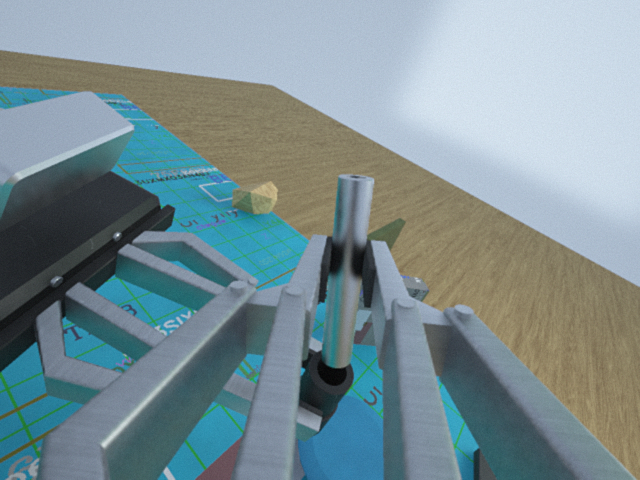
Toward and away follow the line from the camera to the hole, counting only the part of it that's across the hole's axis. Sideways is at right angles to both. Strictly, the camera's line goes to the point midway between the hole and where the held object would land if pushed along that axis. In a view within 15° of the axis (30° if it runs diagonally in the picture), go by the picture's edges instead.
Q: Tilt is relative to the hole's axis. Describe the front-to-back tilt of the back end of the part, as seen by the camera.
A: Leaning away from the camera
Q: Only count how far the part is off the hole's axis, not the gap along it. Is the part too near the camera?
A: No
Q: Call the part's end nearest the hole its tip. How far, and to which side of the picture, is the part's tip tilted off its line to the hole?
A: 21° to the right
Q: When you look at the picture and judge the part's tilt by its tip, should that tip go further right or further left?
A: The tip should go further left.
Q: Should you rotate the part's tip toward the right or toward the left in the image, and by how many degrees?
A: Toward the left, 21°
